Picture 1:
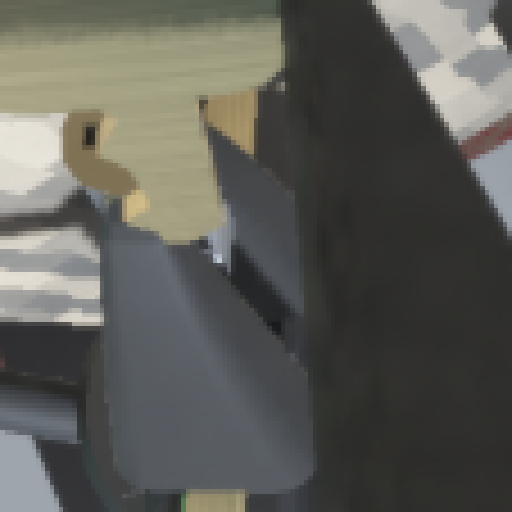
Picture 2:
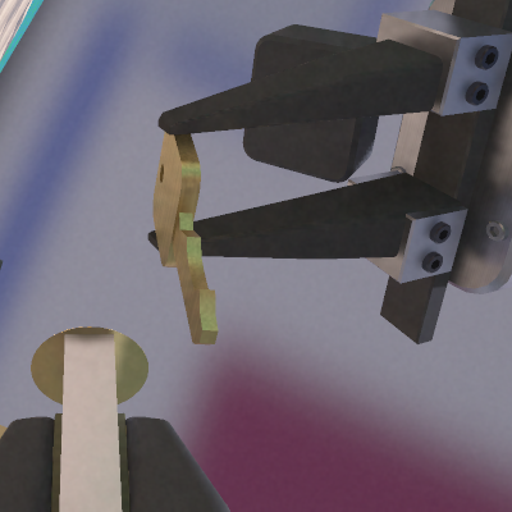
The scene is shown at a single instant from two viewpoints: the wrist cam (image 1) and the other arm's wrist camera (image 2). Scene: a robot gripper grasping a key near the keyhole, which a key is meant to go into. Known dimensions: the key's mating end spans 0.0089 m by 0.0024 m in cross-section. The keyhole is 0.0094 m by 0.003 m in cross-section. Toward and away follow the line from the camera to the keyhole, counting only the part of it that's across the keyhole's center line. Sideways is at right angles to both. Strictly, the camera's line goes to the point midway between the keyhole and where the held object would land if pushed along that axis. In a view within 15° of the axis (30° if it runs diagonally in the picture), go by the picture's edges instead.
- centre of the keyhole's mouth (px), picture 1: [123, 135]
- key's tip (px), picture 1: [180, 230]
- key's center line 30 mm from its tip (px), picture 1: [126, 71]
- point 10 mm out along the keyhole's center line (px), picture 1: [104, 93]
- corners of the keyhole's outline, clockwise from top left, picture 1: [84, 124], [164, 122], [162, 145], [82, 147]
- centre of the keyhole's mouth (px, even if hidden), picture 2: [89, 369]
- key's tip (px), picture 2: [208, 337]
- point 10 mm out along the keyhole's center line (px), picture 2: [89, 312]
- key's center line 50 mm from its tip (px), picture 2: [168, 165]
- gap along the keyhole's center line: 15 mm
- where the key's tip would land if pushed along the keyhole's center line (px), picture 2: [225, 423]
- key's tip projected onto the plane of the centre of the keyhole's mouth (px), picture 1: [204, 283]
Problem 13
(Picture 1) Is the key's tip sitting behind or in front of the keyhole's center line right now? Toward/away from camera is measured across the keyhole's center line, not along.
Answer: in front
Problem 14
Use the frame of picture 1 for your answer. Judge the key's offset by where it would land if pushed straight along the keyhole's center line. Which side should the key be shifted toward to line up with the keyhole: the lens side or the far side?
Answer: the far side
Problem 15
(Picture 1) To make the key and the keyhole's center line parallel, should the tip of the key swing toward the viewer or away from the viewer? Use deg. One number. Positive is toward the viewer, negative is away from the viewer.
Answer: 0
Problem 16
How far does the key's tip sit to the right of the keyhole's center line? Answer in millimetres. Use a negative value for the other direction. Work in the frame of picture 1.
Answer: 1
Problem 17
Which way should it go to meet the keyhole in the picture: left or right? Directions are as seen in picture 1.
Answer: Left
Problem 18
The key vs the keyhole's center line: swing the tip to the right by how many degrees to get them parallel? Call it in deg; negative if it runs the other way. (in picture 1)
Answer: 2
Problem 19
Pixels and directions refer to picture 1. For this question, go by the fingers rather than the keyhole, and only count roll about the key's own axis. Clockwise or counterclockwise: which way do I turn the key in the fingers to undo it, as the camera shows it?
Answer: clockwise
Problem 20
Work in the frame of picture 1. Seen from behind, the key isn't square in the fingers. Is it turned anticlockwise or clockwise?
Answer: anticlockwise
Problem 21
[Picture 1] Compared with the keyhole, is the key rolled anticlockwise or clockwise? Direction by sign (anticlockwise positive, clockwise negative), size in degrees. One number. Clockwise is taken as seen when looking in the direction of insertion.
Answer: 6
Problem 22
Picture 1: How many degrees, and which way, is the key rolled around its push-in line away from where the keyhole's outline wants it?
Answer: 6° counterclockwise.
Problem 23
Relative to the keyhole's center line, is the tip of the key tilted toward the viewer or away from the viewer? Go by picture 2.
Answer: toward
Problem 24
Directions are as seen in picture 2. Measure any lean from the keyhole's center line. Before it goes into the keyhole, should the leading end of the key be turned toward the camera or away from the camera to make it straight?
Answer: away
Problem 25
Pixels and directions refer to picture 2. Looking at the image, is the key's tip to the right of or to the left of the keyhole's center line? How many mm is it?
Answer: right, 17 mm
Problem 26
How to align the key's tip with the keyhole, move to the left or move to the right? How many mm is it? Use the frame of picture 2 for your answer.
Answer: left, 17 mm
